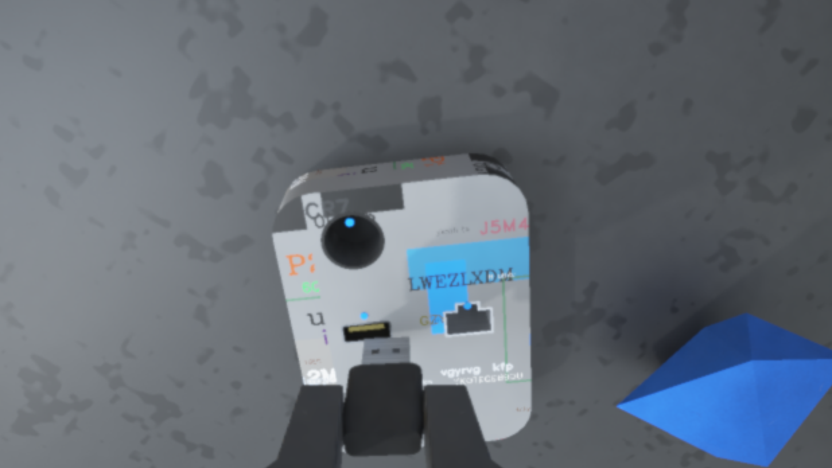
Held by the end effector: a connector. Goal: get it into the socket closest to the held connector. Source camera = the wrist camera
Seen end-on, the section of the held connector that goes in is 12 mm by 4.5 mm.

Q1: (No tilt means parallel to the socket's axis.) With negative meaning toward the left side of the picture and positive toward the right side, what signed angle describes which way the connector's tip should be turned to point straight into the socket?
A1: -2°

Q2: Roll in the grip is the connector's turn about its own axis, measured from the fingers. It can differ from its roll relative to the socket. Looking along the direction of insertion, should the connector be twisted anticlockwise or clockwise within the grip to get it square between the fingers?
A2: clockwise

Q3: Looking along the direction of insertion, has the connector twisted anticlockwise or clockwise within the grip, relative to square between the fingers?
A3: anticlockwise

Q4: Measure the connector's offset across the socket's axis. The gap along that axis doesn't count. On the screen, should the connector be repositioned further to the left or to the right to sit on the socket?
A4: It should be repositioned further to the left.
